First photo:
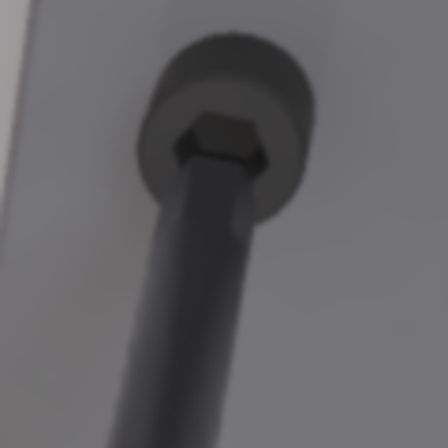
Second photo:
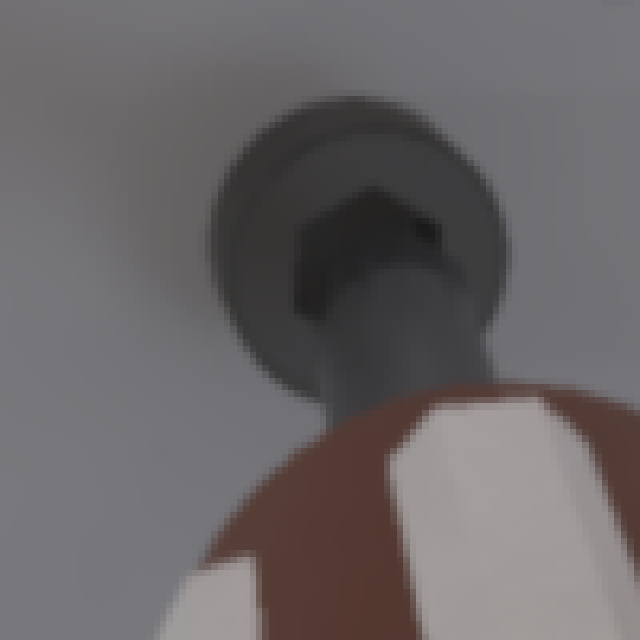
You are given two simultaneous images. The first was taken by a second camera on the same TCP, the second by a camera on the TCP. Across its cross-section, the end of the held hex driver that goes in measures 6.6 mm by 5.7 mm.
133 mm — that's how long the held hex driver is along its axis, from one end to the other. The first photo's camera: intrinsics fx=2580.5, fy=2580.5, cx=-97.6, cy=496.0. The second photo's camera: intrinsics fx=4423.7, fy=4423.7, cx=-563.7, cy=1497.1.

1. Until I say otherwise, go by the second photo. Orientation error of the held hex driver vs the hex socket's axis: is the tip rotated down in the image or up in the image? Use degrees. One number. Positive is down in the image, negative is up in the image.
-1.7

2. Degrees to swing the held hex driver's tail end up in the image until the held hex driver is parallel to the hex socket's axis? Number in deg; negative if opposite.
+1.7

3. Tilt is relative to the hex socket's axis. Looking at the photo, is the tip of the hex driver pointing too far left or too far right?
It's pointing too far right.

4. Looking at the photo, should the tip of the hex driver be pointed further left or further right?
It should be pointed further left.
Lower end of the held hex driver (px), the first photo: (211, 193)
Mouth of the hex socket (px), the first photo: (220, 155)
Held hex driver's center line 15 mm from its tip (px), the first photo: (190, 299)
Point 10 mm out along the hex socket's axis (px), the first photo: (205, 210)
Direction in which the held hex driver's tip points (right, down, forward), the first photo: [0.19, -0.56, 0.81]
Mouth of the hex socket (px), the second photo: (367, 269)
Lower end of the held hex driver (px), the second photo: (386, 298)
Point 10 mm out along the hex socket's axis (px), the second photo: (396, 309)
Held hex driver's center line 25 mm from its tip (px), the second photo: (419, 434)
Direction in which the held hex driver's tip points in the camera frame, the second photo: [0.14, -0.44, 0.88]
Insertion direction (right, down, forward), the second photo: [0.07, -0.42, 0.91]
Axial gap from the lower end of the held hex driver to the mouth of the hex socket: 6.9 mm
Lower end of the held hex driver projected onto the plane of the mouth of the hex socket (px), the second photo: (367, 271)
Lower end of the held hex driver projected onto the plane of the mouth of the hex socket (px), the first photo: (222, 156)
